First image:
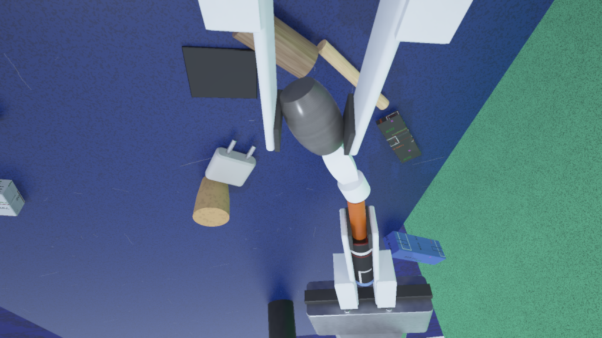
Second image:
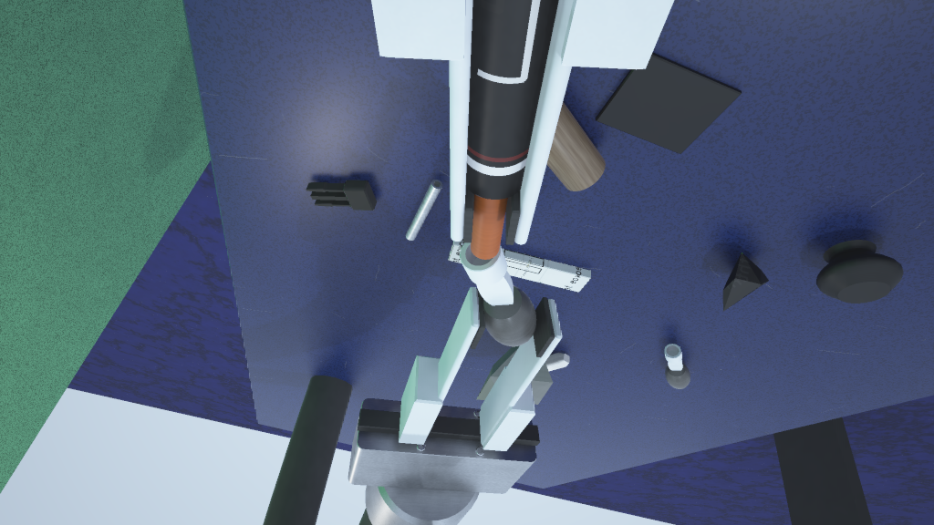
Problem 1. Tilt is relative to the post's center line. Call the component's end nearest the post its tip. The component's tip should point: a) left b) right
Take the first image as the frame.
a

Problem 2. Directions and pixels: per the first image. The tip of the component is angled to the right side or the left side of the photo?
It is angled to the right side.

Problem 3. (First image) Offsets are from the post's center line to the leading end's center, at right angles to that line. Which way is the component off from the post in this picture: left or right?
right

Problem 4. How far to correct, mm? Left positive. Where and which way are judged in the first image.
1.4 mm

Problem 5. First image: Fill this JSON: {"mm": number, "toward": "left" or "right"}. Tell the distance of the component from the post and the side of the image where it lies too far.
{"mm": 1.4, "toward": "right"}
